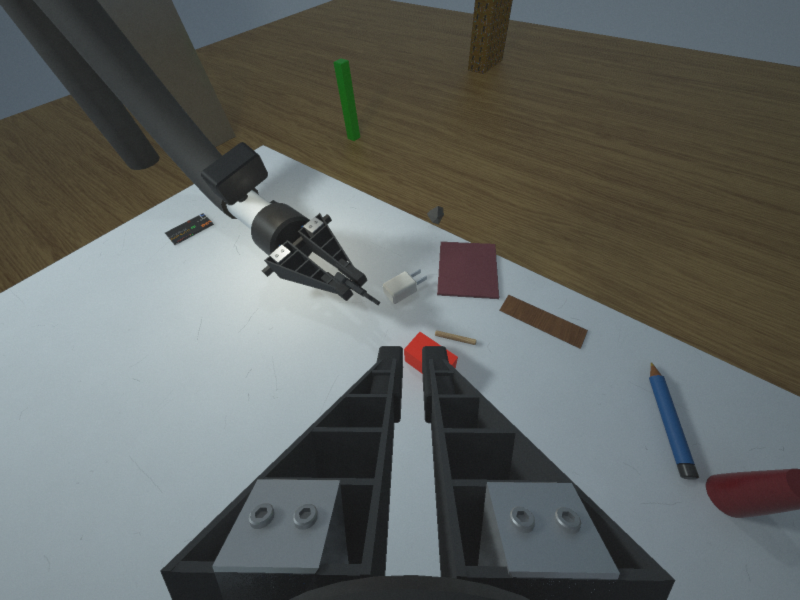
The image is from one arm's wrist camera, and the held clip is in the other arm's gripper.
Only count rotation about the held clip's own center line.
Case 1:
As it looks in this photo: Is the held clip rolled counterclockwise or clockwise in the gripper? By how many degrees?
counterclockwise, 16 deg
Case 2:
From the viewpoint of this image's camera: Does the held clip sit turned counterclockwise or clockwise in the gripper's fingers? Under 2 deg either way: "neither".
counterclockwise
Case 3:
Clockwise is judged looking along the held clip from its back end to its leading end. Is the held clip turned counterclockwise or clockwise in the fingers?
clockwise
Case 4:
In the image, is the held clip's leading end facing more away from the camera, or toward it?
toward
